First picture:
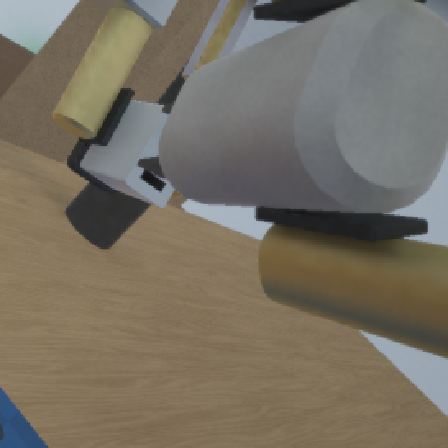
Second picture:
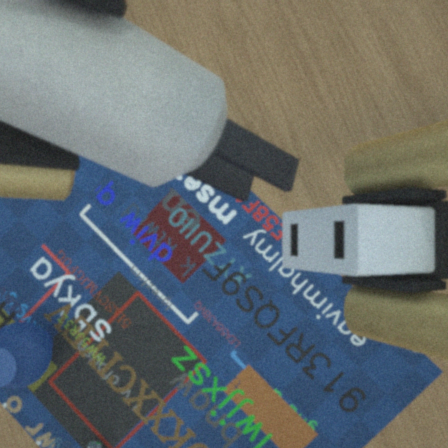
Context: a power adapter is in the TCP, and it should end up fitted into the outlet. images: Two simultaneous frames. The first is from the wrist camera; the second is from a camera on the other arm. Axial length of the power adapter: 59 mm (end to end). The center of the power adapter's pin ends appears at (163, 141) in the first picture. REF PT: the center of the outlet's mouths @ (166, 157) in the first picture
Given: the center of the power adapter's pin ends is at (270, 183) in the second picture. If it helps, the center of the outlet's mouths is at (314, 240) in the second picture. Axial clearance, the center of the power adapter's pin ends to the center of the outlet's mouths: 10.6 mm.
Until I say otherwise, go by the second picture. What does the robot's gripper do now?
Swing the power adapter's tail end 20 degrees toward the bottom of the picture and 3 degrees further from the camera, pivoting on its leading end. Turn it 3 degrees clockwise, as seen from its tail end. Move the power adapter 11 mm toward the bottom of the picture and 2 mm nearer to the camera. Then push it straight in.
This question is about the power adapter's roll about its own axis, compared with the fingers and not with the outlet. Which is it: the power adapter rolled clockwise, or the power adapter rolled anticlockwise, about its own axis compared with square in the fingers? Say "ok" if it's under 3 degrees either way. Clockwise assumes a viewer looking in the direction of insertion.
clockwise
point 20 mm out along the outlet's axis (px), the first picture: (233, 175)
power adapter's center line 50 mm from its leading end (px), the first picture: (343, 108)
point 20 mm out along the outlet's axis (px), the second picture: (230, 240)
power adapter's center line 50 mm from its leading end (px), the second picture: (17, 52)
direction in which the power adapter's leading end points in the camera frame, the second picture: [0.87, 0.33, 0.37]
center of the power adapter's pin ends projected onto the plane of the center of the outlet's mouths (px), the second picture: (313, 185)
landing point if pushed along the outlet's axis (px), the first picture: (131, 134)
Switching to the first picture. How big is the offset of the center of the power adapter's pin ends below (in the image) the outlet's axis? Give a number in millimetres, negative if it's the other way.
-3
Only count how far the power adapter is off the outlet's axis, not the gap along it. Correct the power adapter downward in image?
Yes
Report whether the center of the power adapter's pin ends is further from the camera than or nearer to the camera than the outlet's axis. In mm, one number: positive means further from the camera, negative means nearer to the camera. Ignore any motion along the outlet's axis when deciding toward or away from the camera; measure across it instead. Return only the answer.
-11
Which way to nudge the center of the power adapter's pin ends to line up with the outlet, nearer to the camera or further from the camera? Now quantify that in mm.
further, 11 mm
